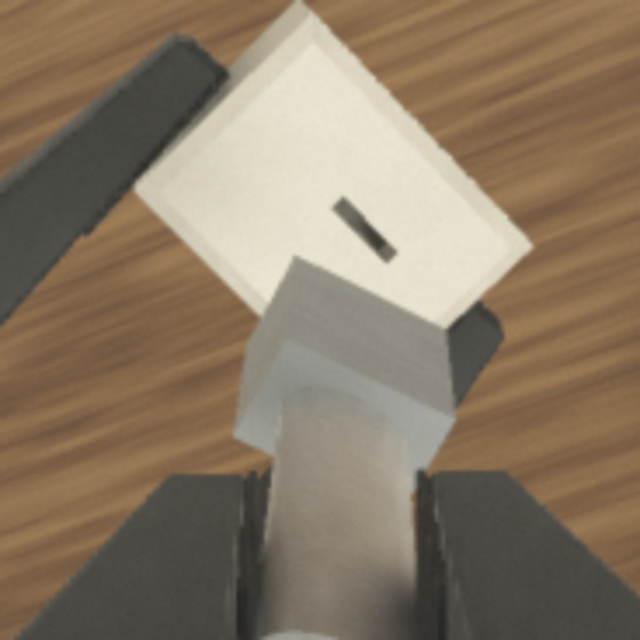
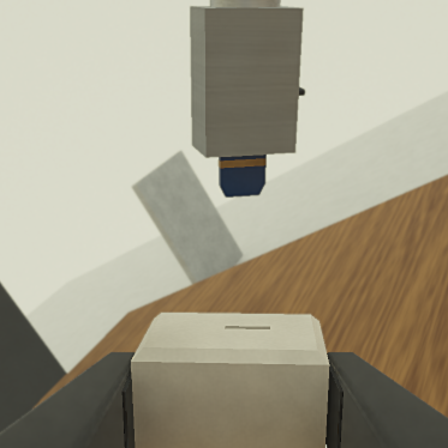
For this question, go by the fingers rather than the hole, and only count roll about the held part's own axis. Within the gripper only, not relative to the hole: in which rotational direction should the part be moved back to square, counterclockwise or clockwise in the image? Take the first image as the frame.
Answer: Counterclockwise
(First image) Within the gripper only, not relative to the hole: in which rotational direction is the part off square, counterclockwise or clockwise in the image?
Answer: Clockwise
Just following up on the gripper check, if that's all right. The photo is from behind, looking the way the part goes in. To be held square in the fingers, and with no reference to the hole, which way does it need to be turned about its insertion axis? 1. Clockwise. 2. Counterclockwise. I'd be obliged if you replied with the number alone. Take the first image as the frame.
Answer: 2
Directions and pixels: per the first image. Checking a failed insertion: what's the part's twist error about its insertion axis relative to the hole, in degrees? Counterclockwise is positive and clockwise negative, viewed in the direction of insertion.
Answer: 19°
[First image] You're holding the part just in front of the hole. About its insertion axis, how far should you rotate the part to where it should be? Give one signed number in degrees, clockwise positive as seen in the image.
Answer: +19°
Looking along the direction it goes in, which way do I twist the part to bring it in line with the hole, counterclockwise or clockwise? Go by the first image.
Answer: Twist it 19° clockwise.
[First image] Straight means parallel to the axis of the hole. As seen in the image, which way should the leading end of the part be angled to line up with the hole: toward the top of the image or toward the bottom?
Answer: bottom
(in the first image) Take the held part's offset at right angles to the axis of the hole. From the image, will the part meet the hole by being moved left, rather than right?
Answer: No
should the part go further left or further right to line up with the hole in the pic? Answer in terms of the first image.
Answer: further right
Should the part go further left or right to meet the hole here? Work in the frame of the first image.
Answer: right
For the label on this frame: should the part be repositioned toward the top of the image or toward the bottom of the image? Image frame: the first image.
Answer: Top
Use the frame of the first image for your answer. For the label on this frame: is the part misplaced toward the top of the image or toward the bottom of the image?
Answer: Bottom
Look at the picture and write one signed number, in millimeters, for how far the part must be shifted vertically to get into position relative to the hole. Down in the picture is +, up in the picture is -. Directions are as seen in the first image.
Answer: -2.5 mm
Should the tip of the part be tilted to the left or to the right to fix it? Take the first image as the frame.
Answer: The tip should be tilted to the left.
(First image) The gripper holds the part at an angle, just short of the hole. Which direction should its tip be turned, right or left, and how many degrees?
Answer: Left, 5 degrees
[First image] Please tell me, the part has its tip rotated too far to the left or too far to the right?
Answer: Too far to the right.
